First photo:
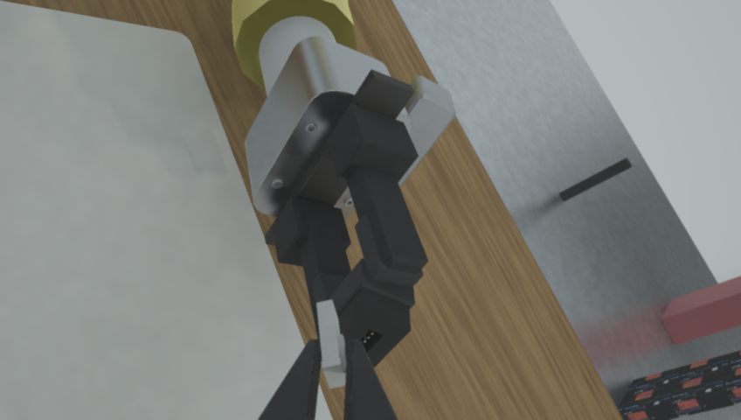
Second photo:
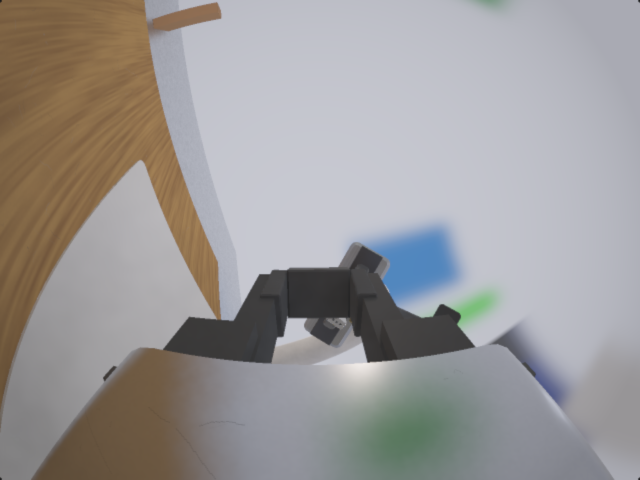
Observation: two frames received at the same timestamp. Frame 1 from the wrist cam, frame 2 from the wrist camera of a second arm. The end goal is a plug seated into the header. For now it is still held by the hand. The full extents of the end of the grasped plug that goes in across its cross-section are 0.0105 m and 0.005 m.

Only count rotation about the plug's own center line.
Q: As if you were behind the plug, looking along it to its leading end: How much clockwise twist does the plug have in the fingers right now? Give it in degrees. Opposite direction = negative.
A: -7.9
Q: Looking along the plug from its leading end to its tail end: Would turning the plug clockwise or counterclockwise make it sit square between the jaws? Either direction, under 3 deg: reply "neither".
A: counterclockwise
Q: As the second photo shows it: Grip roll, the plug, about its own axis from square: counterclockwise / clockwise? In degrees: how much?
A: clockwise, 7.9 deg
